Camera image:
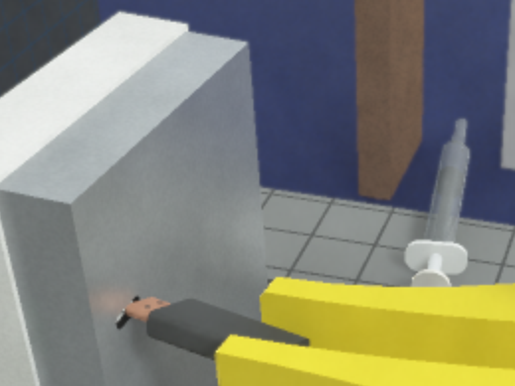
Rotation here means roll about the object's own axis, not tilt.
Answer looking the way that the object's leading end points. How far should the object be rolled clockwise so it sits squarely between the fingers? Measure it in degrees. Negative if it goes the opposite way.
-18
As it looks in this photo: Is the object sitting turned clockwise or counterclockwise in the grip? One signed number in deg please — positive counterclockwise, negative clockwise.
-18
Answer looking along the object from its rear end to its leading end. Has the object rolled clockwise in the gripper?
yes
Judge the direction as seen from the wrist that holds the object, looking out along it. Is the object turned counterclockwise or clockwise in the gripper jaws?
clockwise
